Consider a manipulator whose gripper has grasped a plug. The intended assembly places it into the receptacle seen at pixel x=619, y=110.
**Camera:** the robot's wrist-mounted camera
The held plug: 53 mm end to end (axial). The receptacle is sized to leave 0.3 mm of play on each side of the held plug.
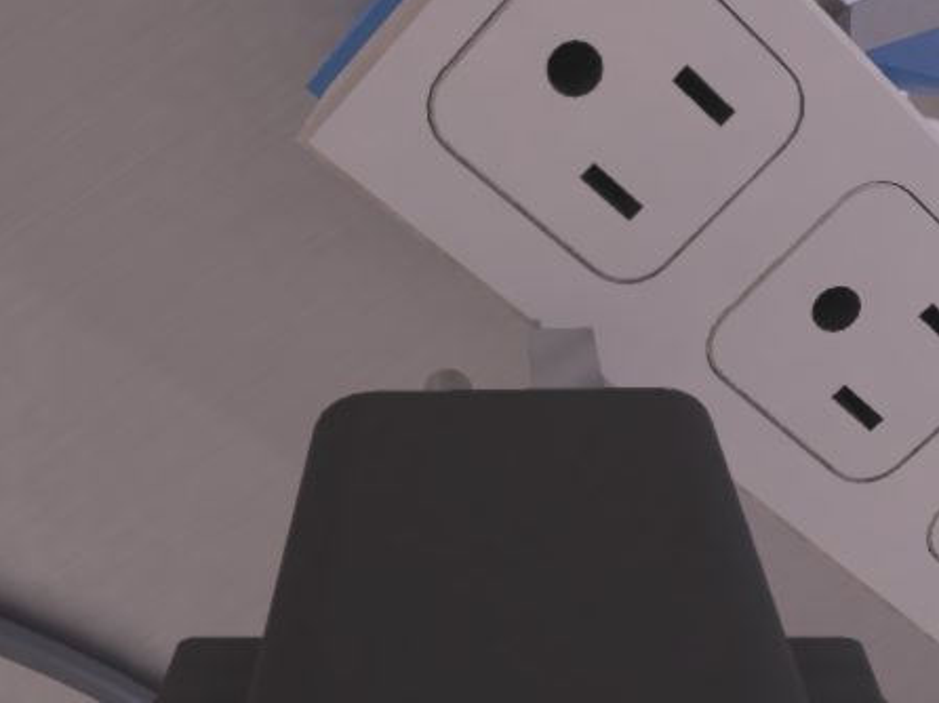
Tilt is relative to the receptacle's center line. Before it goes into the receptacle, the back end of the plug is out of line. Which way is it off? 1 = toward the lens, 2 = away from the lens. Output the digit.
2
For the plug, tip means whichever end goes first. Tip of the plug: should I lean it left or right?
Left.
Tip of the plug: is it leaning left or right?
Right.
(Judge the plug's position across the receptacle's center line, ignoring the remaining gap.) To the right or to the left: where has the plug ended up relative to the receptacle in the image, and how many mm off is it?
To the left, 18.5 mm
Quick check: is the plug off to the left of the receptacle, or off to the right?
It's off to the left.
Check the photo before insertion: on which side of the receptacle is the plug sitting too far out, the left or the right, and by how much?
The left, 18.5 mm
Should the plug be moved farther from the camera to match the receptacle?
No
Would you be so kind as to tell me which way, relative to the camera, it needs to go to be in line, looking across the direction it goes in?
Toward the camera
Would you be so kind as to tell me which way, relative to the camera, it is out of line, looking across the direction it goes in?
Away from the camera
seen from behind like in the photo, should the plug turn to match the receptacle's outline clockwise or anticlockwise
clockwise
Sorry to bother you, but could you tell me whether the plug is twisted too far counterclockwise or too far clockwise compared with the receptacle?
Counterclockwise
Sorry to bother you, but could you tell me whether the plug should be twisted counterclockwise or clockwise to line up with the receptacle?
Clockwise
